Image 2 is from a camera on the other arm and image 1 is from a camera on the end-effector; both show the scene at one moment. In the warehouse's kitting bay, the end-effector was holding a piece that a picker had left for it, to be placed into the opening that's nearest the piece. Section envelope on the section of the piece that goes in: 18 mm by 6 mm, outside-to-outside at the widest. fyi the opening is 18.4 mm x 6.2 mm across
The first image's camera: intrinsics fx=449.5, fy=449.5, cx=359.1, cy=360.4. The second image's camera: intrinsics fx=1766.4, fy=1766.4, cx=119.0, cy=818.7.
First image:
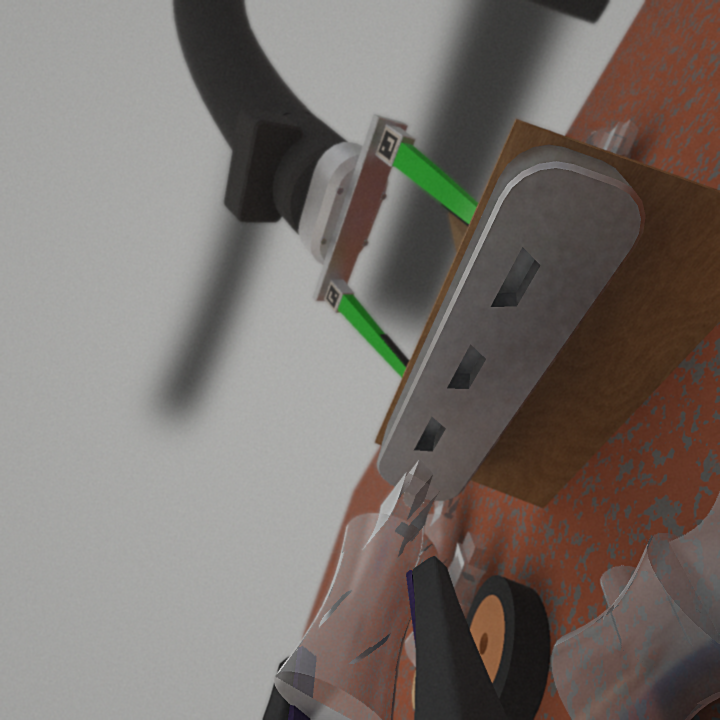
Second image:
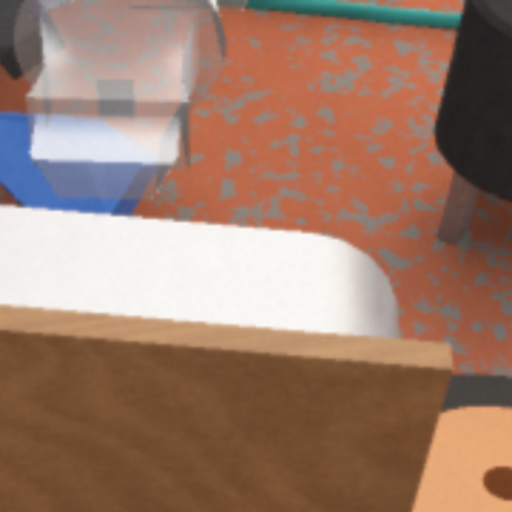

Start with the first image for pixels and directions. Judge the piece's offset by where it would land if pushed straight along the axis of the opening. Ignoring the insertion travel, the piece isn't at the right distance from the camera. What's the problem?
It's too close to the camera.
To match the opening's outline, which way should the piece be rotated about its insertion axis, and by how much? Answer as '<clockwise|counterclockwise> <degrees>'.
counterclockwise 5
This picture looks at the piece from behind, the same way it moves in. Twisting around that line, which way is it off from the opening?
Clockwise.
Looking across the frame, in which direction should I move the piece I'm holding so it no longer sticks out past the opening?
To the right.
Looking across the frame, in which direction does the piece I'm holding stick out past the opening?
To the left.
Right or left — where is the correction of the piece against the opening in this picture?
Right
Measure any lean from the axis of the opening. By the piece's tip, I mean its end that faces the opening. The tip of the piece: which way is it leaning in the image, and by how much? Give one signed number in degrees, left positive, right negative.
-7°
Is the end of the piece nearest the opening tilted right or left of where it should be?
right
